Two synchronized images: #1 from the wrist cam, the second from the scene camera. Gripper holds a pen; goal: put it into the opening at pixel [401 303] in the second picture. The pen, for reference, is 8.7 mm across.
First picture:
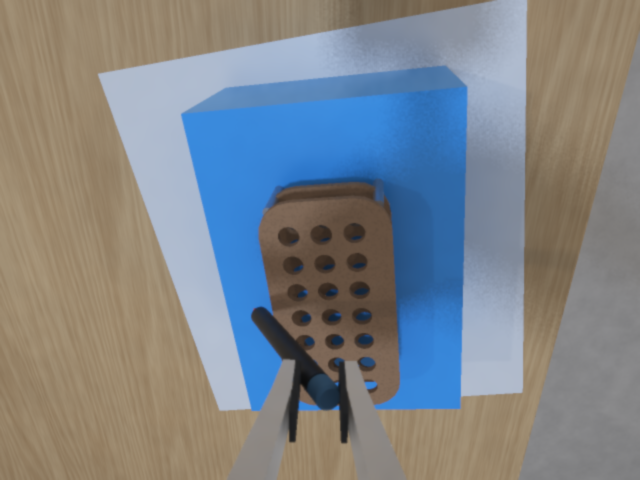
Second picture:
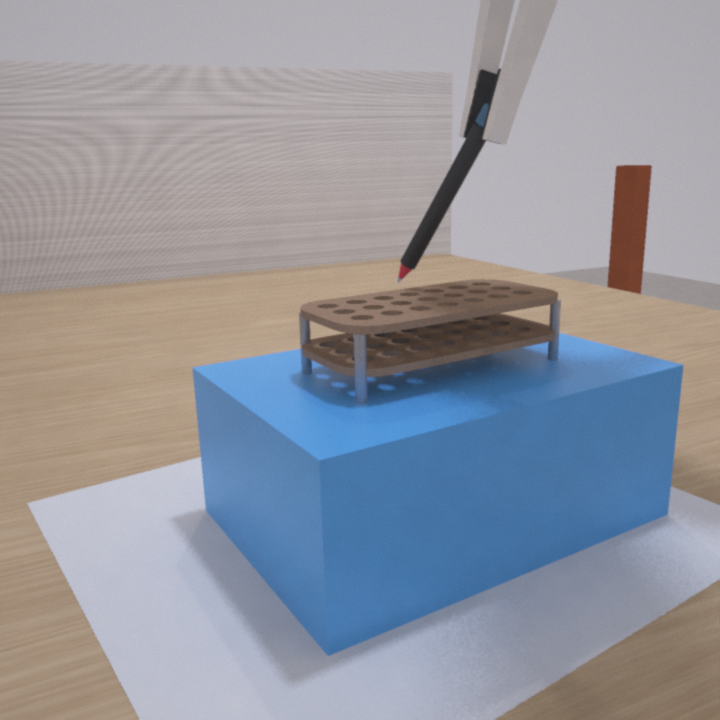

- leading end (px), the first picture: (254, 308)
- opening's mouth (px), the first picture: (334, 341)
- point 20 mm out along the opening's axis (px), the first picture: (331, 368)
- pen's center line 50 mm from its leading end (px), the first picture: (284, 344)
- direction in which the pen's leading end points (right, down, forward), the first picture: [-0.38, -0.17, 0.91]
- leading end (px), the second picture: (398, 282)
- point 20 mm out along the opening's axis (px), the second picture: (400, 259)
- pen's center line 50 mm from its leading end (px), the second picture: (443, 198)
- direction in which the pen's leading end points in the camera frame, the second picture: [-0.41, 0.74, 0.53]
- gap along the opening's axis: 2.1 mm
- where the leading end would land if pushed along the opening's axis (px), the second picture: (398, 286)
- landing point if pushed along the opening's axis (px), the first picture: (255, 306)
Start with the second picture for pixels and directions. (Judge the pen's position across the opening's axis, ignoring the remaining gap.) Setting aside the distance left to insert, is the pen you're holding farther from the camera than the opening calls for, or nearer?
Farther
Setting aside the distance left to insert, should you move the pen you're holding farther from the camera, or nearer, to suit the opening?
Nearer
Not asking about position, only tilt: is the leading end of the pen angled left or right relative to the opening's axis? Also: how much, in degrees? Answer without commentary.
left, 27°
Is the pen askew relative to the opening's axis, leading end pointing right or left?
left
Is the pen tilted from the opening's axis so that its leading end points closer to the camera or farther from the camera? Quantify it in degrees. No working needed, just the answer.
farther, 18°
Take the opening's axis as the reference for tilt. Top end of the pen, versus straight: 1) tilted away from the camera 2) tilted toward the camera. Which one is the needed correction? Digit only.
1
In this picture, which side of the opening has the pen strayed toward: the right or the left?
It has strayed toward the left.
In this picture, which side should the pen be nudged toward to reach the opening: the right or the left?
It should be nudged toward the right.
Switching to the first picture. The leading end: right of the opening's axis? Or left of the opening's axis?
left
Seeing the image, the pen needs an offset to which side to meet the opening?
The right
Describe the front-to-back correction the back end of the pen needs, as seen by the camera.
Leaning away from the camera
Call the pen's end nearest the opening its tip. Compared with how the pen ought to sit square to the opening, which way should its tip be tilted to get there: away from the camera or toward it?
Toward it
